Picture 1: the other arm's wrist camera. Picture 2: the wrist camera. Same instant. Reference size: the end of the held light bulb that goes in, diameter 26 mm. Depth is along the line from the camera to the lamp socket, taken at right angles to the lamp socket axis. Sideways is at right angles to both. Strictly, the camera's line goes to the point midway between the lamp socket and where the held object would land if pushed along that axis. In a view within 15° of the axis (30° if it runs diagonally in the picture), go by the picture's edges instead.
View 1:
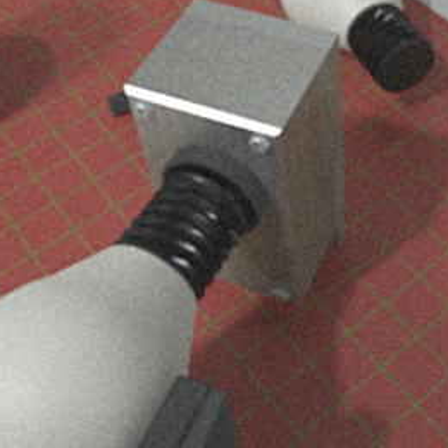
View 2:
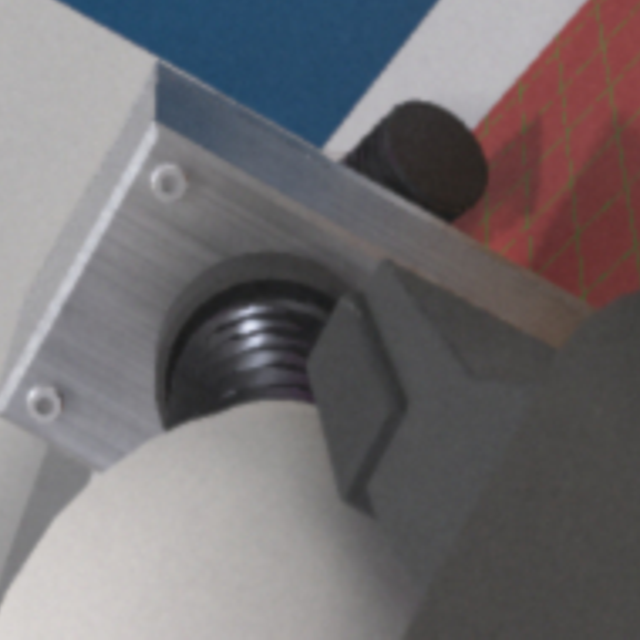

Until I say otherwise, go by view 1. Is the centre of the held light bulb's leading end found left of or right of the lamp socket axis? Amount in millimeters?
Right, 0.1 mm
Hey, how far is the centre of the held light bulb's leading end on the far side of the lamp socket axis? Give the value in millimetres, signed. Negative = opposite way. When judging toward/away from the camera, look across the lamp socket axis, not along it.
0.3
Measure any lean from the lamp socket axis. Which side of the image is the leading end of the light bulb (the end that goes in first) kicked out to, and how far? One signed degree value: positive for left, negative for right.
-4°
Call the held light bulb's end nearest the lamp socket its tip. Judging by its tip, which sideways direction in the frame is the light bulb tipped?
Right
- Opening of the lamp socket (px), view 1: x=209, y=198
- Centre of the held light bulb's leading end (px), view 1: x=206, y=204
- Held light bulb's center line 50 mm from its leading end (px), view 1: x=88, y=366
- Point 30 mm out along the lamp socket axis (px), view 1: x=150, y=293
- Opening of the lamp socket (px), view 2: x=271, y=385
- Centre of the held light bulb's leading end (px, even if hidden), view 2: x=275, y=394
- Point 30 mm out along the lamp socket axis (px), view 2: x=299, y=534
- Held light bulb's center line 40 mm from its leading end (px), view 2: x=289, y=627
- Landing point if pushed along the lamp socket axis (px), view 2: x=273, y=386
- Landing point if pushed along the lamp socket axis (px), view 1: x=210, y=199
